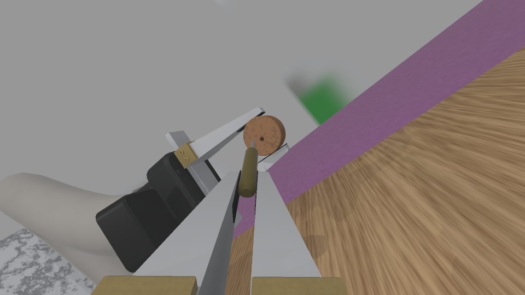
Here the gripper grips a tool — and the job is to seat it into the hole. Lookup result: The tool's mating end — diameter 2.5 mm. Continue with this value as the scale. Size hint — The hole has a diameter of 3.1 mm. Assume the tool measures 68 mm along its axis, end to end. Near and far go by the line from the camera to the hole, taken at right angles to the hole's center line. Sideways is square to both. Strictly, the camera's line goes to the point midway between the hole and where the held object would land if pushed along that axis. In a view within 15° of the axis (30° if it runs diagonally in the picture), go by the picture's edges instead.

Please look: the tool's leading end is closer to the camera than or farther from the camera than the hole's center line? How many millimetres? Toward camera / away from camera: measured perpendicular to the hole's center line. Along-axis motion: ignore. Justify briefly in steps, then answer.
Tip at (253, 140), hole at (261, 139)
Gap along the axis ≈ 8.1 mm
Pushed straight in, it lands at (256, 139)
Its miss has a component of 4.5 px farther from the camera
Scale that way ≈ 1.16 px/mm
Offset = 4.5 / 1.16 = 3.9 mm
So: farther, 3.9 mm

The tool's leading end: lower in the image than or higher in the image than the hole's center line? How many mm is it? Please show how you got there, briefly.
Tip at (253, 140), hole at (261, 139)
Gap along the axis ≈ 8.1 mm
Pushed straight in, it lands at (256, 139)
Its miss has a component of 2.0 px up in the image
Scale that way ≈ 1.25 px/mm
Offset = 2.0 / 1.25 = 1.6 mm
So: higher, 1.6 mm

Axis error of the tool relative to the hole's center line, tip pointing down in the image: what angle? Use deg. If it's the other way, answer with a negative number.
-18

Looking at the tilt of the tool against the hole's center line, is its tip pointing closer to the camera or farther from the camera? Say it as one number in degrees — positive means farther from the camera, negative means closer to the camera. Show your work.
Tip at (253, 140)
50 mm back along its center line: (249, 173)
If it were straight, that would be at (220, 154)
The difference has a component of 15.8 px closer to the camera
At about 1.64 px/mm, that's 15.8 / 1.64 = 9.6 mm
Its back end leans asin(9.6 / 50) = 11° that way, so its tip points farther from the camera
So: +11
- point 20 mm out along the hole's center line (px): (252, 143)
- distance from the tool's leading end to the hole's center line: 4.2 mm
